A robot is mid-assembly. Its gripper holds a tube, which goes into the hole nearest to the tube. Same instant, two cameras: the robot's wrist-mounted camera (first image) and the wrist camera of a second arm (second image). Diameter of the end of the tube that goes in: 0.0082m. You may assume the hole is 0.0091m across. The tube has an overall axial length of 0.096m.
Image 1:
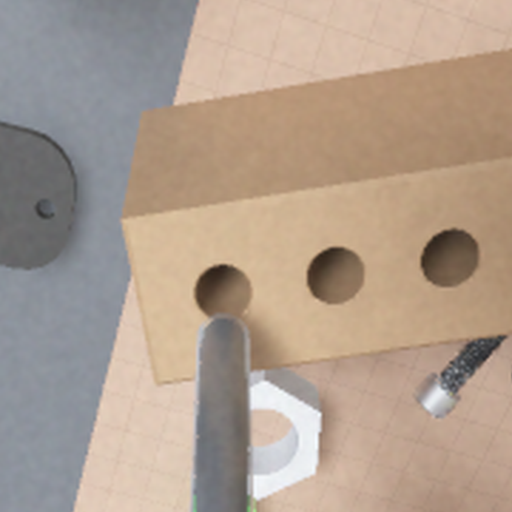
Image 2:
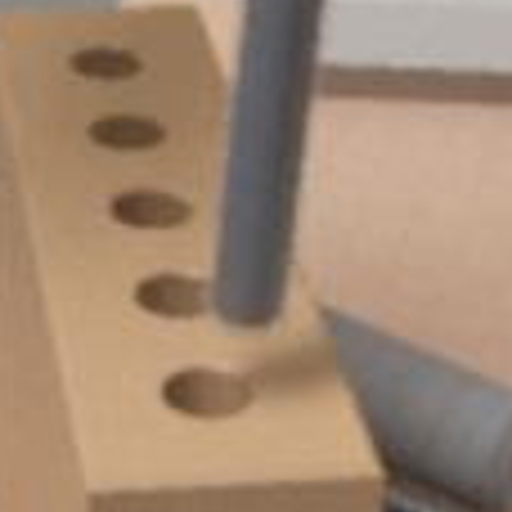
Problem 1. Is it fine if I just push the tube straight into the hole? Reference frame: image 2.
No. Swing the tube's back end 3.2 degrees left, pivoting on its tip. Shift the tube 3 mm left. Then guide it straight in.
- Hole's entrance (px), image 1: (223, 294)
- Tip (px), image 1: (223, 335)
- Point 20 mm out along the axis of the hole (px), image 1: (223, 346)
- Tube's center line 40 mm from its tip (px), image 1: (222, 477)
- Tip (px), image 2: (245, 317)
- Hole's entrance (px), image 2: (207, 391)
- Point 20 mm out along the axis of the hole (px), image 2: (216, 212)
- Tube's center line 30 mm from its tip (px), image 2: (279, 38)
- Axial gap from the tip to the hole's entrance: 8 mm
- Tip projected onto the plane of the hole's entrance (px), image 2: (241, 392)
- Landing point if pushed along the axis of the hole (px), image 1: (223, 313)
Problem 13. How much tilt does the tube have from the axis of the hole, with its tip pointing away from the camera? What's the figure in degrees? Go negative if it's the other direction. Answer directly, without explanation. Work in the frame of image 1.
-3.2
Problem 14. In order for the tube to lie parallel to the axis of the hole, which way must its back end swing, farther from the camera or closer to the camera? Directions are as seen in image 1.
Closer
